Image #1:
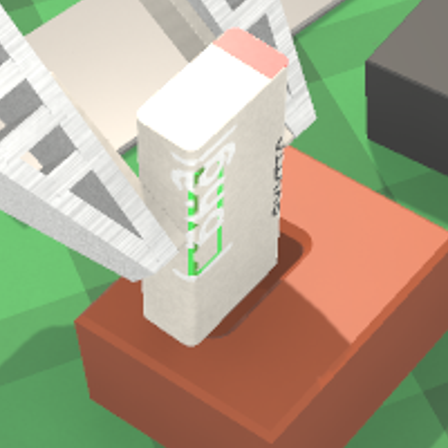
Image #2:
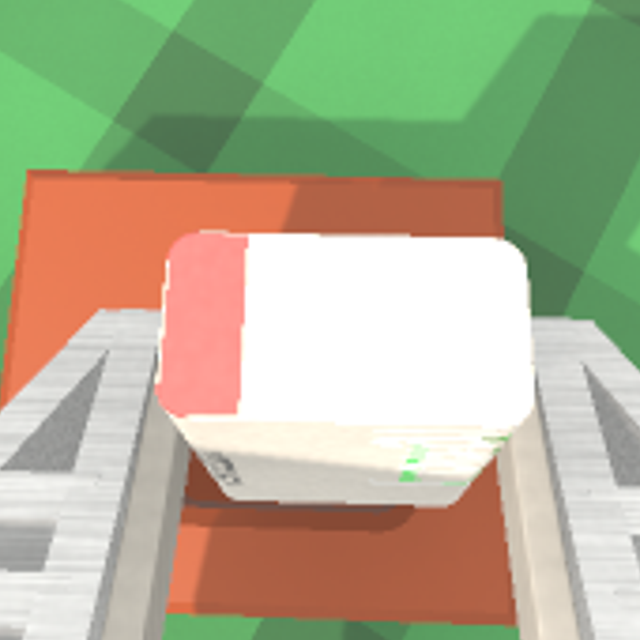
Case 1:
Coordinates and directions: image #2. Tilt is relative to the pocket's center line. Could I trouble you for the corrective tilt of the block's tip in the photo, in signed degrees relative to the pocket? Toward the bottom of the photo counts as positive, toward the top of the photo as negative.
-7°

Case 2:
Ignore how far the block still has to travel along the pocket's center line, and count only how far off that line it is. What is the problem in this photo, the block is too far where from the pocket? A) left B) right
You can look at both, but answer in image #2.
B

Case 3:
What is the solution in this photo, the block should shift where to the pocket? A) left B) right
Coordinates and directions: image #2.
A
